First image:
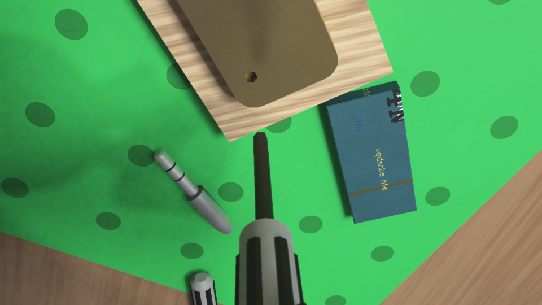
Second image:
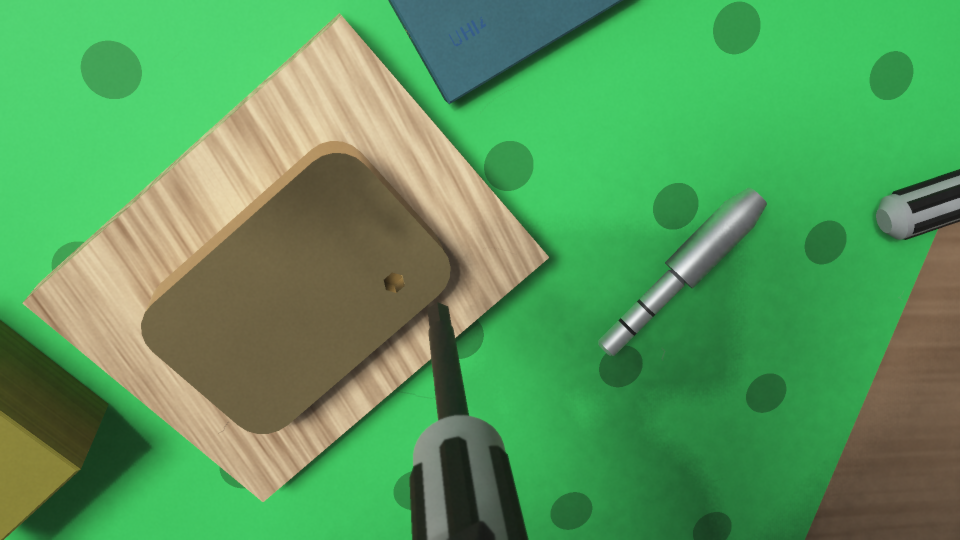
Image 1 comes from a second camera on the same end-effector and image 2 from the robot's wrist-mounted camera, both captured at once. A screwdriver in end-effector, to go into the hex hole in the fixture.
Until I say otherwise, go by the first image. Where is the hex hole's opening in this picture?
(250, 76)

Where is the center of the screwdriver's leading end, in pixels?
(260, 136)

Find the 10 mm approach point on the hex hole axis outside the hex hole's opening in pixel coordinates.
(250, 88)

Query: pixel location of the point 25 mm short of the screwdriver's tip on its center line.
(262, 175)

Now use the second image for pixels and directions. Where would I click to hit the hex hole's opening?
(394, 282)

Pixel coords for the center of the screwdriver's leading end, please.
(438, 312)

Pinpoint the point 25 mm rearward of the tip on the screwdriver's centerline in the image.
(446, 366)

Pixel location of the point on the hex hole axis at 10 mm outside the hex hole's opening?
(398, 297)

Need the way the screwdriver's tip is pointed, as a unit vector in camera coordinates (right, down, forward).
[-0.10, -0.33, 0.94]

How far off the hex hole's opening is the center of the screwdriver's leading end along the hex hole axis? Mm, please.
32.8 mm

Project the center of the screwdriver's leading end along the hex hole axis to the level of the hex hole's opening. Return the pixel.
(417, 262)

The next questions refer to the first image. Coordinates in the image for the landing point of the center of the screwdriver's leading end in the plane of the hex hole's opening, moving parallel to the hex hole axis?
(259, 91)

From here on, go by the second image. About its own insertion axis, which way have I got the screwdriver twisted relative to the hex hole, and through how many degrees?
Clockwise, through 5 degrees.

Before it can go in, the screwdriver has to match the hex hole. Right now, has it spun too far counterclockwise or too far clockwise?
clockwise

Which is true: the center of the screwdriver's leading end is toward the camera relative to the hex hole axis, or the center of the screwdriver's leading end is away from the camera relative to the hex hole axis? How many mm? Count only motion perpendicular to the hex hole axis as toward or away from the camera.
2.9 mm toward

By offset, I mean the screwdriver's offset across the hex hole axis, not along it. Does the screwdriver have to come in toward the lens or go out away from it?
out

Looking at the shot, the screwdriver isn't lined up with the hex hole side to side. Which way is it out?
Right

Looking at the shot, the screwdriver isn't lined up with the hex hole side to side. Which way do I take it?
Left

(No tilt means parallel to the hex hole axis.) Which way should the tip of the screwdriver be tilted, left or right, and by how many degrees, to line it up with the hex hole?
Left, 5 degrees

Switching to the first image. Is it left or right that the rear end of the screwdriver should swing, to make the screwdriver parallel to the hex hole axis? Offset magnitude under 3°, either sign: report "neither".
neither

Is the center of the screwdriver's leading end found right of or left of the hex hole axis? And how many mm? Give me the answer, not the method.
3.4 mm right

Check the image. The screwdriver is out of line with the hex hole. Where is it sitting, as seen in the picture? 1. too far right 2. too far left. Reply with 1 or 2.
1
